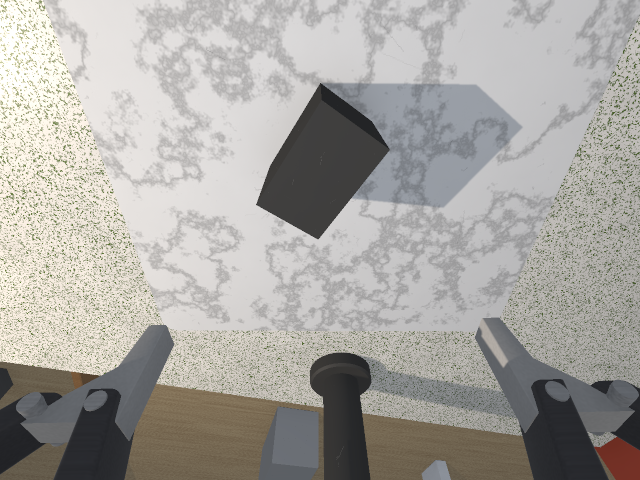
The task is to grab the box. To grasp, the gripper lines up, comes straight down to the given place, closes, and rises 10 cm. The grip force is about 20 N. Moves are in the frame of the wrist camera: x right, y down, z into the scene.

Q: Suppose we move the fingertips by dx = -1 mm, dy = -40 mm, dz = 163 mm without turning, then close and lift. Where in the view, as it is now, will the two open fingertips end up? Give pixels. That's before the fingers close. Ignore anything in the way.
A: (263, 225) and (376, 223)

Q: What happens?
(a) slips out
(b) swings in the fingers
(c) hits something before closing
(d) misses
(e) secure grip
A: a

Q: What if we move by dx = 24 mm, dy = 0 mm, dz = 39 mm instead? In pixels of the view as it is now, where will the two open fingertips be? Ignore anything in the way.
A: (269, 307) and (488, 302)

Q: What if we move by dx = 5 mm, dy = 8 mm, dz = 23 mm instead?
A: (211, 337) and (460, 332)

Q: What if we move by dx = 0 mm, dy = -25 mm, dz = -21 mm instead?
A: (128, 258) and (523, 249)

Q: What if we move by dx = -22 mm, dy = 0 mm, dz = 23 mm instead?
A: (139, 316) and (388, 311)

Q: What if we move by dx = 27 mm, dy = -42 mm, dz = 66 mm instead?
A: (284, 214) and (466, 209)

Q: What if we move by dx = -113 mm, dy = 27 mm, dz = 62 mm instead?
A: (2, 352) and (188, 348)
